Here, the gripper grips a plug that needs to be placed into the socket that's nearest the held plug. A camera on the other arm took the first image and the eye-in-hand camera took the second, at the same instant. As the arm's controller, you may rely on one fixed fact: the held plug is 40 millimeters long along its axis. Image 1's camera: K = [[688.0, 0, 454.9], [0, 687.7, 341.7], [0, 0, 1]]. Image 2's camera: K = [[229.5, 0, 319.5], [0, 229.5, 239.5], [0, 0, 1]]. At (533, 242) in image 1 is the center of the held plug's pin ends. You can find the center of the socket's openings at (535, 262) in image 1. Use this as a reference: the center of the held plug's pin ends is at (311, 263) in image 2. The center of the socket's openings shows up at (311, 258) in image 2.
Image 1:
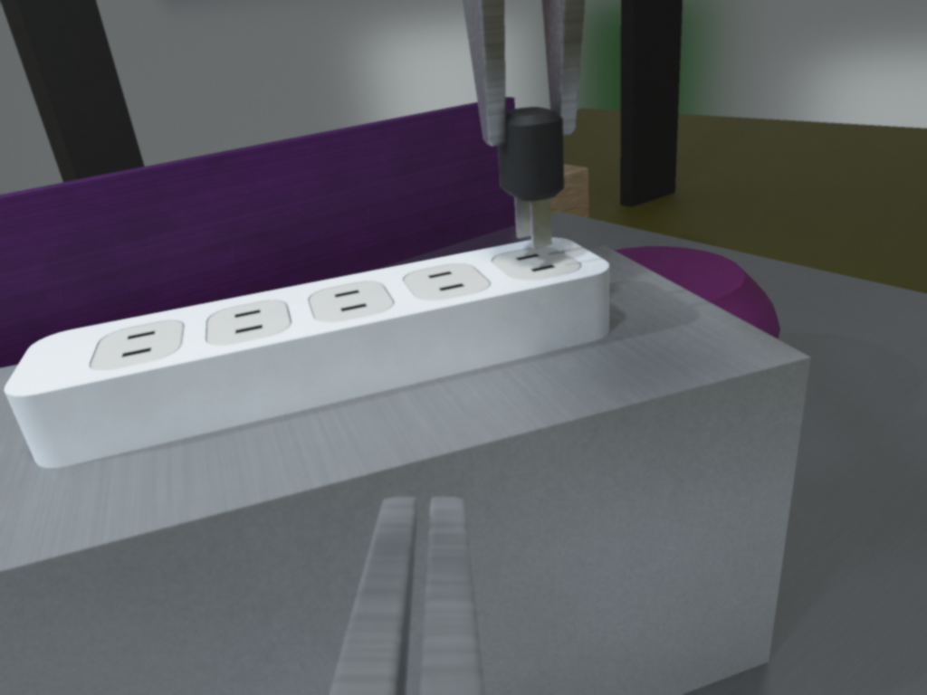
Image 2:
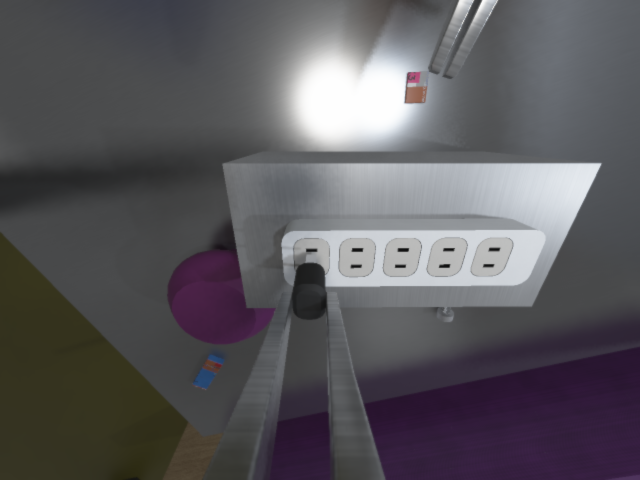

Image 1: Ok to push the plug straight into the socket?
Yes. It's lined up and straight, so push it straight in.

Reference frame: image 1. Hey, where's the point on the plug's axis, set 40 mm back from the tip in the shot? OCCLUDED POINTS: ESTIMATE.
(528, 112)

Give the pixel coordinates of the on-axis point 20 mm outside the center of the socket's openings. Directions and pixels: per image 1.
(532, 202)

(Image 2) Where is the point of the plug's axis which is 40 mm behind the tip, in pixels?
(308, 305)

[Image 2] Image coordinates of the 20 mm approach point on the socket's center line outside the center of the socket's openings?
(310, 274)

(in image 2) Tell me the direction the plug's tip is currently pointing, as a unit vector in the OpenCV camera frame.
[0.00, -0.41, 0.91]

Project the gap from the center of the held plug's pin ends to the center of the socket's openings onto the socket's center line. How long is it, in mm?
7 mm

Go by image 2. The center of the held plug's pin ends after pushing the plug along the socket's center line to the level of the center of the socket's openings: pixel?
(311, 258)

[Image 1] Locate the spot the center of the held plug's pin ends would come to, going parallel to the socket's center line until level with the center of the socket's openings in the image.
(535, 262)
